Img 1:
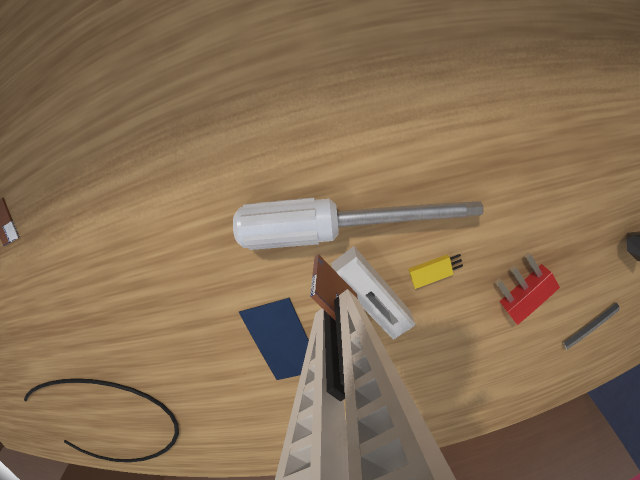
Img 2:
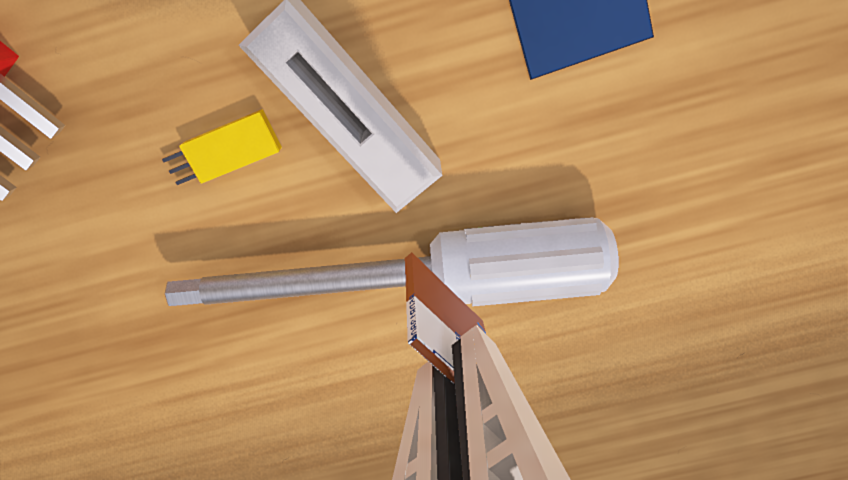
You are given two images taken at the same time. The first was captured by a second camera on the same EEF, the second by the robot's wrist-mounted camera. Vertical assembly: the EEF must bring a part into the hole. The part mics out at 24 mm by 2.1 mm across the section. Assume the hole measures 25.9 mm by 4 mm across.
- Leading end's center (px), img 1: x=336, y=275

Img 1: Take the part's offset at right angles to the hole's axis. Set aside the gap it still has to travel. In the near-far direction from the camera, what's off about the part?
It's too near the camera.

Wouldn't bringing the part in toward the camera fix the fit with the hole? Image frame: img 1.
No
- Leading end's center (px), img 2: x=444, y=289

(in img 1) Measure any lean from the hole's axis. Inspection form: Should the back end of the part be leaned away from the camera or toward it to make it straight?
The back end should be leaned 2° away from the camera.

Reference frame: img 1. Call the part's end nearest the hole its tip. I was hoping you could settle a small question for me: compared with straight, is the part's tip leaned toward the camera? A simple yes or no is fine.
No

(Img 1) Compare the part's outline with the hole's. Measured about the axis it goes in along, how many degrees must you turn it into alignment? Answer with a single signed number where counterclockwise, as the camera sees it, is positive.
-2 degrees

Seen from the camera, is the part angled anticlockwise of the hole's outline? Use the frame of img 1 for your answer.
Yes
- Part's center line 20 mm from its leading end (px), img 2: x=452, y=341
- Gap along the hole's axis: 29.9 mm
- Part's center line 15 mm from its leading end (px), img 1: x=336, y=293
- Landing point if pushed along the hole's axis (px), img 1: x=333, y=246

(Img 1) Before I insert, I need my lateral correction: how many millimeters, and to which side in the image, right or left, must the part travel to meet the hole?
17.8 mm, right

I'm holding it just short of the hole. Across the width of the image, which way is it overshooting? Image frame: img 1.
To the left.
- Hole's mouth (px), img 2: x=329, y=99
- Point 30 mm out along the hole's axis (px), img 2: x=311, y=129
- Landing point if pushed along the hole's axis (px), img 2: x=439, y=235
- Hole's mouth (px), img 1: x=382, y=309
